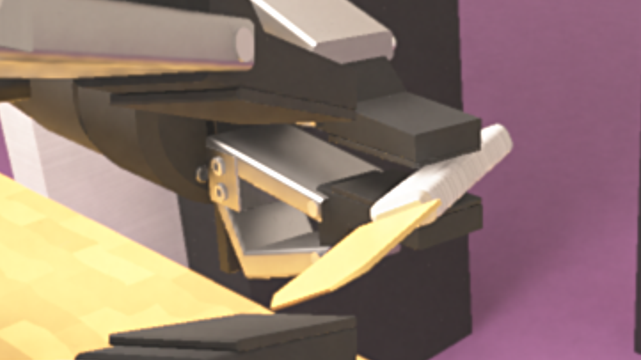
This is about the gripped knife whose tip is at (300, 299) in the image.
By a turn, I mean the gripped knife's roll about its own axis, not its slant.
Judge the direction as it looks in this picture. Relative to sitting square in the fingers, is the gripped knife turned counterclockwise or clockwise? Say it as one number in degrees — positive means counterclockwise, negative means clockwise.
24
